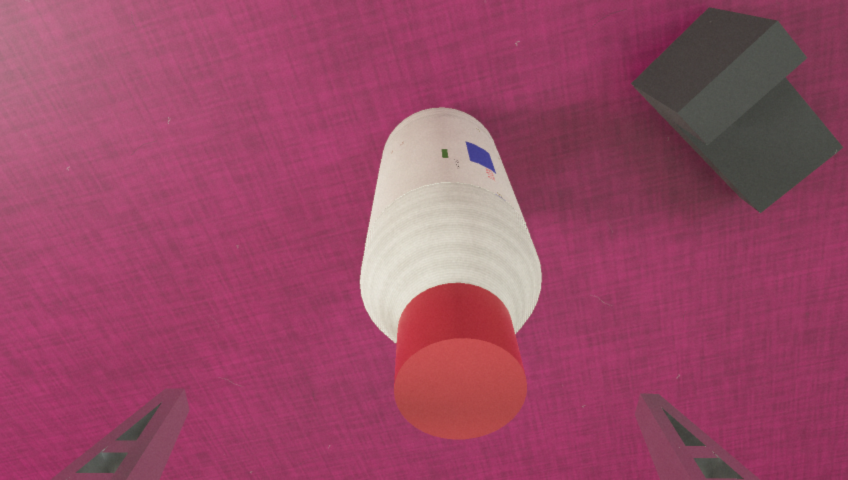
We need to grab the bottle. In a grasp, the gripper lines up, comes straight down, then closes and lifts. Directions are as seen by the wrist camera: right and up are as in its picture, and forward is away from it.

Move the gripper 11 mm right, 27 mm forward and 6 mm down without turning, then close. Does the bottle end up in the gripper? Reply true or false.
false
